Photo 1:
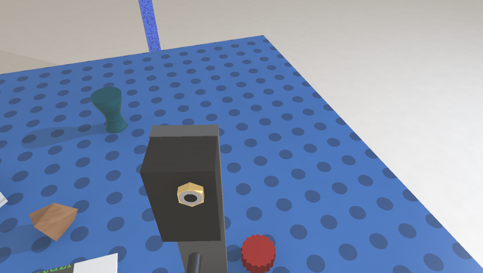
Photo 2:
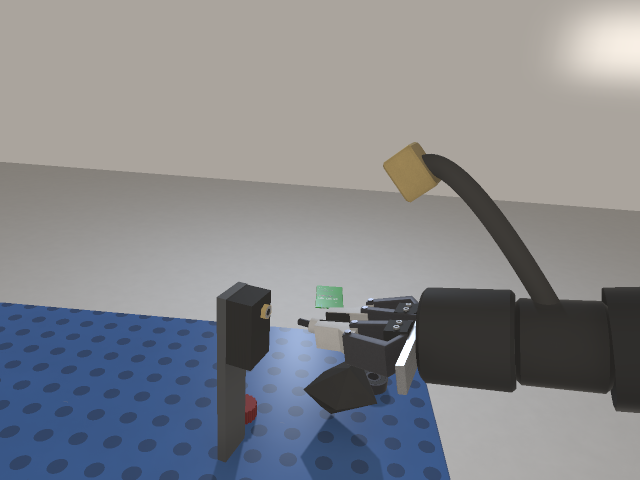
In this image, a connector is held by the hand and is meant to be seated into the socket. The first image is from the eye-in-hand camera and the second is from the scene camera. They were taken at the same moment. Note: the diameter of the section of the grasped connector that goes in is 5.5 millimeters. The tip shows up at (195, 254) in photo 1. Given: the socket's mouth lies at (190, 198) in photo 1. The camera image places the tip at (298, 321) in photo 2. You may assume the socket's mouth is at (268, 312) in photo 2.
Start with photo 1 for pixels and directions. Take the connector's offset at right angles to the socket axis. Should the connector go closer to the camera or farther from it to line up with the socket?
Closer
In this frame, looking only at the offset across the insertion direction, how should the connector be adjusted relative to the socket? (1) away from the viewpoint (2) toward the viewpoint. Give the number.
2
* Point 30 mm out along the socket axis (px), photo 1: (182, 263)
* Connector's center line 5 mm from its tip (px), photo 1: (194, 266)
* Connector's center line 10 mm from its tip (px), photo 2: (310, 324)
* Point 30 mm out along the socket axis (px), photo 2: (302, 320)
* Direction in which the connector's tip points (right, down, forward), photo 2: [-0.92, -0.18, 0.35]
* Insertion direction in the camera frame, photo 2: [-0.93, -0.17, 0.33]
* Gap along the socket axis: 24.6 mm
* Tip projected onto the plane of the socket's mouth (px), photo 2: (270, 314)
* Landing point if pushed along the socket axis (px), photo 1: (200, 203)
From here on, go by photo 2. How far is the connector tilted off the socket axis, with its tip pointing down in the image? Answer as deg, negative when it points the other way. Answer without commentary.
-1
